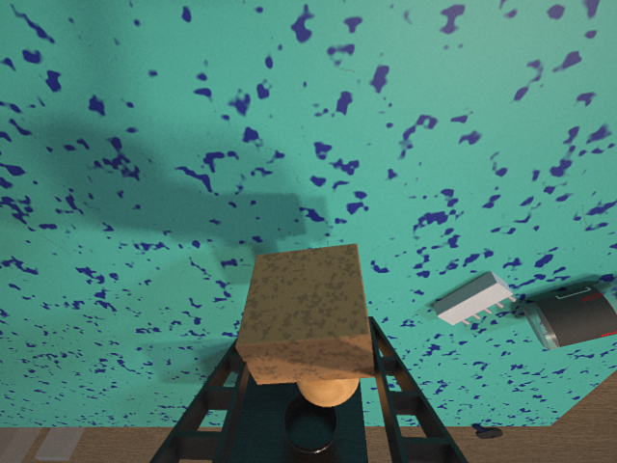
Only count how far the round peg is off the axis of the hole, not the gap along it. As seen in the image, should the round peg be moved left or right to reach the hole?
Left
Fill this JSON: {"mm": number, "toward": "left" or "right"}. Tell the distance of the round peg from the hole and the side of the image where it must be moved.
{"mm": 8, "toward": "left"}
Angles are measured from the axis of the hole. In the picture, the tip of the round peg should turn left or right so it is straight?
left
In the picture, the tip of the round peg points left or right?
right
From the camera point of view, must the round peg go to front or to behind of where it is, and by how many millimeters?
To behind, 2 mm
